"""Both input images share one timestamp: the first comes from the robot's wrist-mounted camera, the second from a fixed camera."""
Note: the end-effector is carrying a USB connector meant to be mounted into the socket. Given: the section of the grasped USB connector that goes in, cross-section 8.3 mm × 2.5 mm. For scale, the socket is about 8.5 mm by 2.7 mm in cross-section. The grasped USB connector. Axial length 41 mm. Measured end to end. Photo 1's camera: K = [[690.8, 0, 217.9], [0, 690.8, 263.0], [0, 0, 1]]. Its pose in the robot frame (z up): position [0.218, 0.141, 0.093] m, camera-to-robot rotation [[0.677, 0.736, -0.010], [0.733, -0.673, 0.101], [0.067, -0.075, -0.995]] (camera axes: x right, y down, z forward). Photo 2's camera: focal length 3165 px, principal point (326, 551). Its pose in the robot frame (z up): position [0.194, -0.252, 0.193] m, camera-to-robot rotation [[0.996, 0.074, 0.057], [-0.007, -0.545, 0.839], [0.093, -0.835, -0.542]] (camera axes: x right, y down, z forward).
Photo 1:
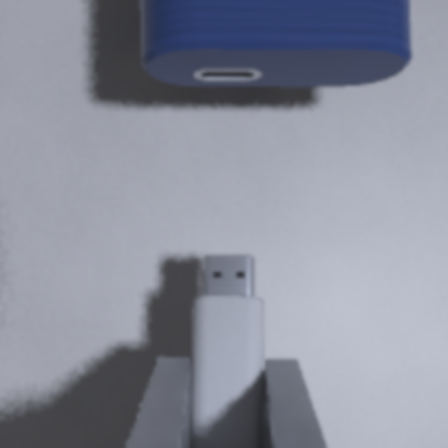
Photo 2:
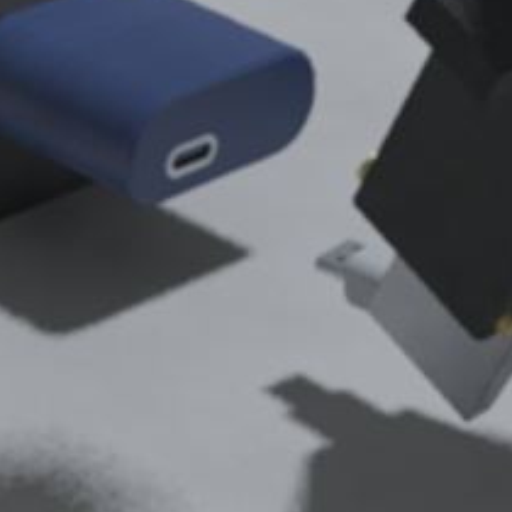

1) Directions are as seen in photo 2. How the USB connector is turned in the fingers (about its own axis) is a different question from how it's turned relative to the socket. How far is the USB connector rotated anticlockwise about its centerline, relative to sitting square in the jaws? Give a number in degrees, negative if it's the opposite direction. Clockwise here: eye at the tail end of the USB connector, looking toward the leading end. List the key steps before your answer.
Across its leading end, its midline runs from (332, 246) to (333, 261)
Square in the fingers, that would run from (332, 246) to (333, 262)
So it's rolled about 2° anticlockwise
Final answer: 2

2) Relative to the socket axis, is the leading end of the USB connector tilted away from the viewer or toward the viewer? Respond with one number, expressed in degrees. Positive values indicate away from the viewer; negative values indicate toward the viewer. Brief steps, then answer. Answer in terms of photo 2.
Leading end at (333, 254)
10 mm back along its center line: (384, 276)
If it were straight, that would be at (385, 280)
The difference has a component of 3.0 px toward the viewer
At about 3.76 px/mm, that's 3.0 / 3.76 = 0.8 mm
Its tail end leans asin(0.8 / 10) = 5° that way, so its leading end points away from the viewer
Final answer: 5

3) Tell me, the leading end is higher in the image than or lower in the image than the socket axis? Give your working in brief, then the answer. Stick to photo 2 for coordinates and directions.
Leading end at (333, 254), socket at (191, 156)
Gap along the axis ≈ 28.4 mm
Pushed straight in, it lands at (190, 183)
Its miss has a component of 25.3 px toward the bottom of the picture
Scale that way ≈ 6.8 px/mm
Offset = 25.3 / 6.8 = 3.7 mm
Final answer: lower

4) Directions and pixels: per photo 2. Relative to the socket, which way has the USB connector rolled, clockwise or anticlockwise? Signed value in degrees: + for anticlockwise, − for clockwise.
7

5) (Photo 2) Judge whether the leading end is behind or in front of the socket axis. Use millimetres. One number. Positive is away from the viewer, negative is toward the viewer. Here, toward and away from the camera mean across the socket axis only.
2.6

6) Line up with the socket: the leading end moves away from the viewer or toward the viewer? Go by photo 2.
toward
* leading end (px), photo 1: (229, 255)
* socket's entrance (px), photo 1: (227, 74)
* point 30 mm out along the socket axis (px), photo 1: (231, 263)
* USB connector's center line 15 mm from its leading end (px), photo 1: (228, 349)
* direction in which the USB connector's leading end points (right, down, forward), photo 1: [0.02, -0.99, 0.16]
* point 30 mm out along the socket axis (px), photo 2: (344, 230)
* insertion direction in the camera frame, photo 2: [-0.75, -0.42, 0.51]
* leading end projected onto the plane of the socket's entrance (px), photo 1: (225, 84)
